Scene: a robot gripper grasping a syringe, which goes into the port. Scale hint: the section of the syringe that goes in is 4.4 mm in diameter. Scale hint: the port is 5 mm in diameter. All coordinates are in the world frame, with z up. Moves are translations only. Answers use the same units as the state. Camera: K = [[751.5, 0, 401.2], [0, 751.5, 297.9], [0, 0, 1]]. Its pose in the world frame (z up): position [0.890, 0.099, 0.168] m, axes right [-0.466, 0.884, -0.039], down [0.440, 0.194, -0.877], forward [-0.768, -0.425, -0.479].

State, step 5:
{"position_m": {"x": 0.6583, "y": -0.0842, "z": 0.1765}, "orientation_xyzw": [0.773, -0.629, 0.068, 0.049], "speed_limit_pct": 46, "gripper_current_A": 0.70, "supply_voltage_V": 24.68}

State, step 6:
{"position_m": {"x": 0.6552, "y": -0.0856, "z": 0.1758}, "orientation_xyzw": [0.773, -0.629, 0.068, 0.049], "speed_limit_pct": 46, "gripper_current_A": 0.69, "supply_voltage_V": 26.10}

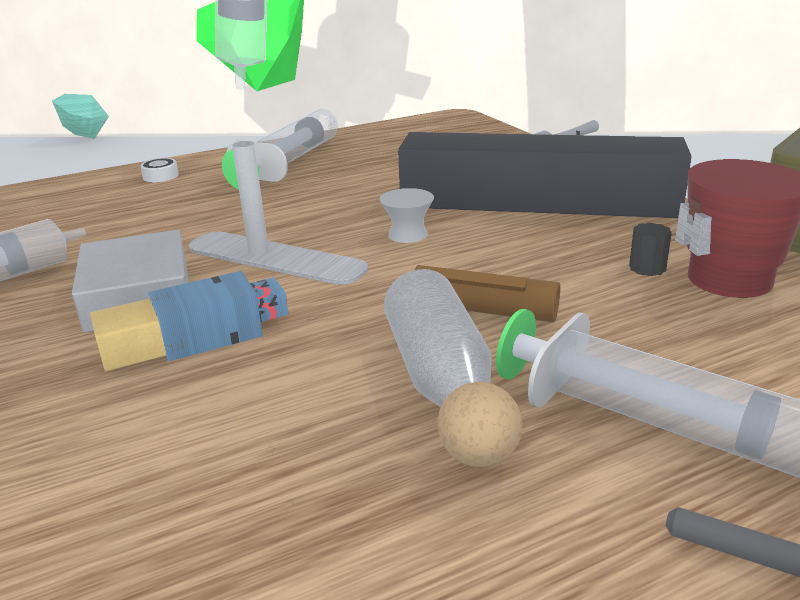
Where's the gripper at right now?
{"x": 0.6552, "y": -0.0856, "z": 0.1758}
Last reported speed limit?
46%
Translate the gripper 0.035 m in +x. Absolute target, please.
{"x": 0.6902, "y": -0.0856, "z": 0.1758}
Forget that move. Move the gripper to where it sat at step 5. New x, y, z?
{"x": 0.6583, "y": -0.0842, "z": 0.1765}
